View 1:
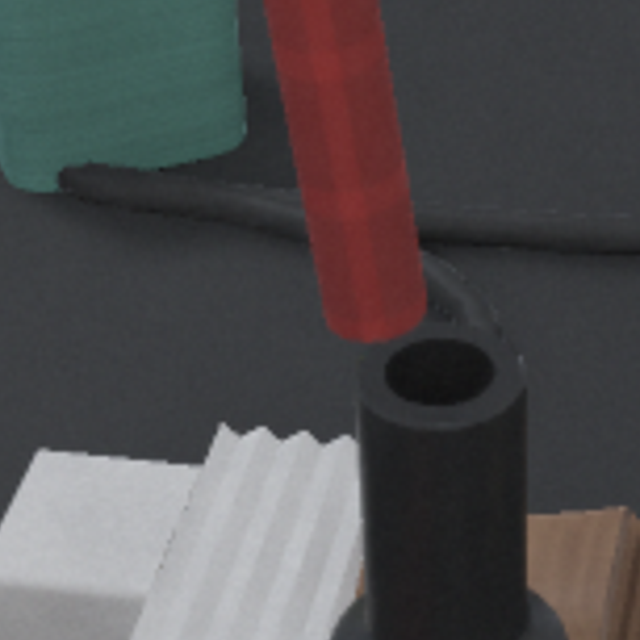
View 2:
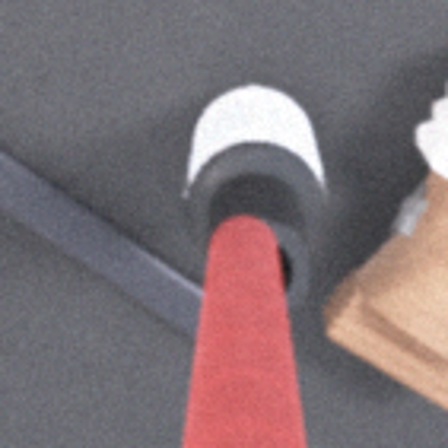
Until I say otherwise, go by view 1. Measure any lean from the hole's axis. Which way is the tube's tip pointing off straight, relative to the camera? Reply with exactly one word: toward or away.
away
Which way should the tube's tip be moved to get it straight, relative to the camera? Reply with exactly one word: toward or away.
toward
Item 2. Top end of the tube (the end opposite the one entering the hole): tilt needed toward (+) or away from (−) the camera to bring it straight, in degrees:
-2°
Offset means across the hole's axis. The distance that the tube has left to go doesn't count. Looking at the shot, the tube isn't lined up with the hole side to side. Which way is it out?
Left
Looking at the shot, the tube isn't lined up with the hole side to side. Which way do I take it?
Right
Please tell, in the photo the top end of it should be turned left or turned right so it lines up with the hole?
right
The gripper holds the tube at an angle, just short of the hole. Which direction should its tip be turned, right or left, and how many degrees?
Left, 6 degrees
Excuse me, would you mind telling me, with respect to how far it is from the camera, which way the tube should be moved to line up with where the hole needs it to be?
Farther from the camera
